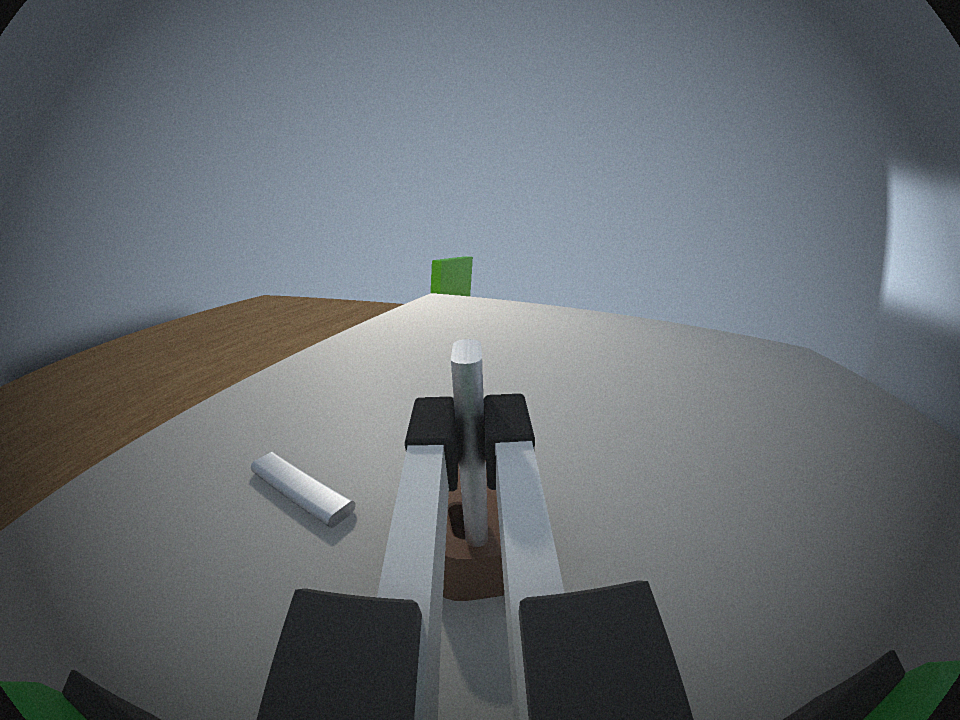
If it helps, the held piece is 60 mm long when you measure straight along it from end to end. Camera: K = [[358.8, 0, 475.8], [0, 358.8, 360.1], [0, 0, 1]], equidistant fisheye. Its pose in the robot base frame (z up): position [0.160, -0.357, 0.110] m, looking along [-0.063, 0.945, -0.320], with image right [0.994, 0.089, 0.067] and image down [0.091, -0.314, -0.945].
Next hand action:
Tilt the held piece's back end 6 degrees to the right and 3 degrees away from the viewer, pivoting on its lower end. Twist it 11 degrees anticlockwise, as seen from its back end. Move the held piece 5.1 mm to the left and 5.2 mm away from the viewer. Then push it straight in.

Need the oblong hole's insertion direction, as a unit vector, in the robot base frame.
[0.00, 0.00, -1.00]

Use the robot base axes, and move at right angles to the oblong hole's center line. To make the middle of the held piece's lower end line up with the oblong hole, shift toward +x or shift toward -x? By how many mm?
5.4 mm -x
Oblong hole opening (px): (461, 519)
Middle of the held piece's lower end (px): (476, 526)
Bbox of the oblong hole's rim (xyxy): [448, 502, 475, 538]
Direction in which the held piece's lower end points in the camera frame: [0.04, 0.93, 0.36]
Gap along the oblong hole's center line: 2.2 mm
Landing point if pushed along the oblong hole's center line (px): (476, 531)
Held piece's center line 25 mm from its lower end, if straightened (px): (482, 465)
